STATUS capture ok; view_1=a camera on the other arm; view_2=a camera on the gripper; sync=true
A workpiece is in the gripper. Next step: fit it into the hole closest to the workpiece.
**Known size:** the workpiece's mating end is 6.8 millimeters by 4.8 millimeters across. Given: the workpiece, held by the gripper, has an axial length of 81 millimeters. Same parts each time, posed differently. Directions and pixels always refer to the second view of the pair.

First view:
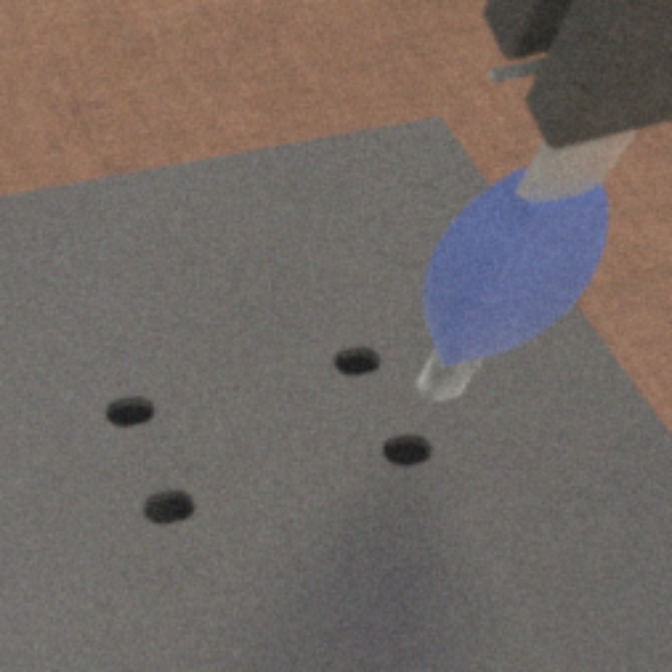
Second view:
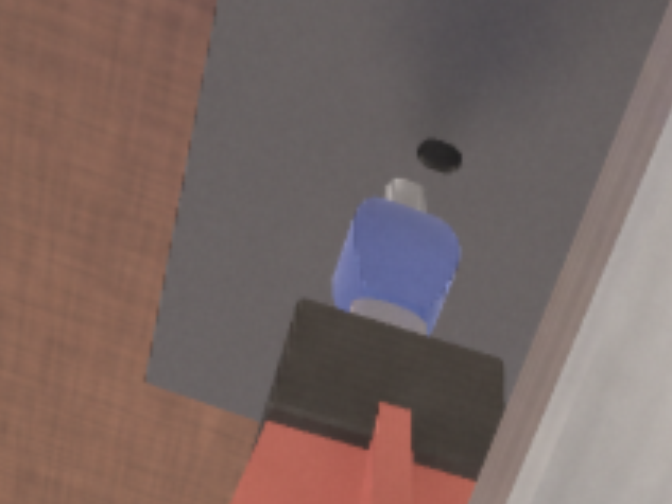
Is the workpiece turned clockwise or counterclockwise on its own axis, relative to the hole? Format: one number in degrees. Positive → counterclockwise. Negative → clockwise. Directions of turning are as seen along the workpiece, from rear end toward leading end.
-2
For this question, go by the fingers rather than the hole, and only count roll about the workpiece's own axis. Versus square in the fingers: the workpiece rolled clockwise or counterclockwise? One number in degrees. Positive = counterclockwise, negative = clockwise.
-2
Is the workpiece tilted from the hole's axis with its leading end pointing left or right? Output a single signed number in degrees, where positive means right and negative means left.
-4
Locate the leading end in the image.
[406, 194]
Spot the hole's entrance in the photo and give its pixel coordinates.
[439, 156]
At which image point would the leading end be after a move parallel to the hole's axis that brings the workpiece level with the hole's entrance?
[420, 158]

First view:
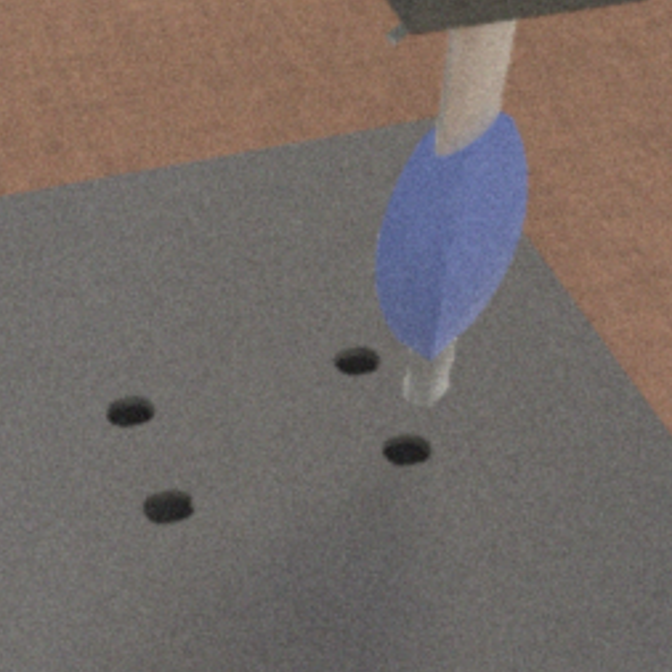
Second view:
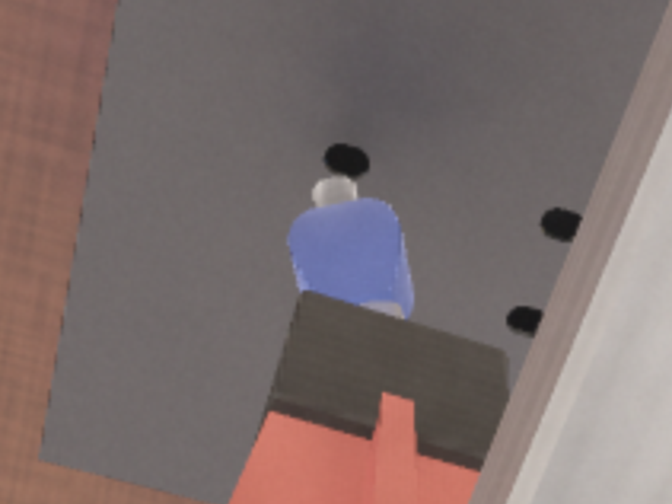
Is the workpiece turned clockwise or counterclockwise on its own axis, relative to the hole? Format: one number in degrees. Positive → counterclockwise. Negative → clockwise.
26
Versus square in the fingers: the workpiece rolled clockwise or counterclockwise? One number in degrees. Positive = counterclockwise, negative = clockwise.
28
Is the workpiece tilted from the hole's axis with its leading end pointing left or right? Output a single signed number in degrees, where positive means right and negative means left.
-10
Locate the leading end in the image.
[334, 191]
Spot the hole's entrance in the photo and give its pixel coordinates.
[346, 161]
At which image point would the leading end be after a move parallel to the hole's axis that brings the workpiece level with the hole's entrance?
[341, 168]

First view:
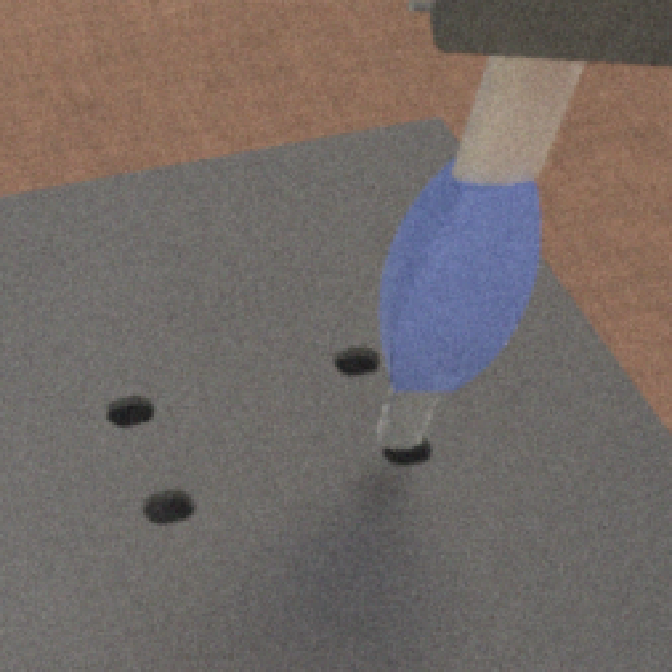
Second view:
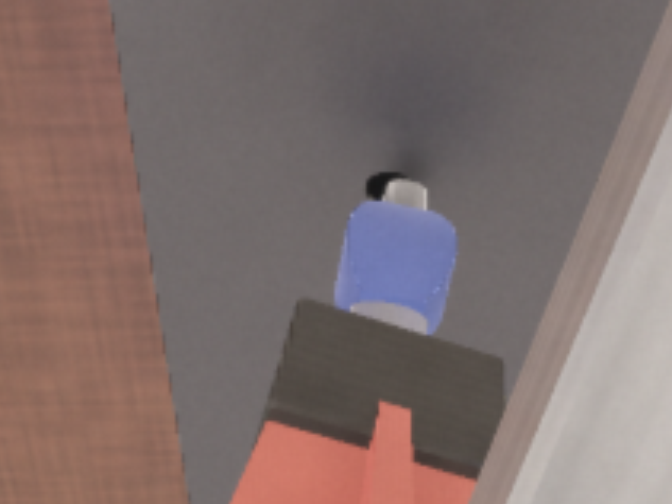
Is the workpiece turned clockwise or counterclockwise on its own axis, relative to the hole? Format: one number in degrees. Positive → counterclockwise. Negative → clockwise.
-14
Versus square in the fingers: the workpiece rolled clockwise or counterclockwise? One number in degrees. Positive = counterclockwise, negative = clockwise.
6
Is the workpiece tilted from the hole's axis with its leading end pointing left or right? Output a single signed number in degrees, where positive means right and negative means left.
1
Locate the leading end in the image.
[406, 194]
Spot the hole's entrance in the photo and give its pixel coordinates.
[388, 189]
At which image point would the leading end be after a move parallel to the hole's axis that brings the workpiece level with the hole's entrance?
[407, 182]
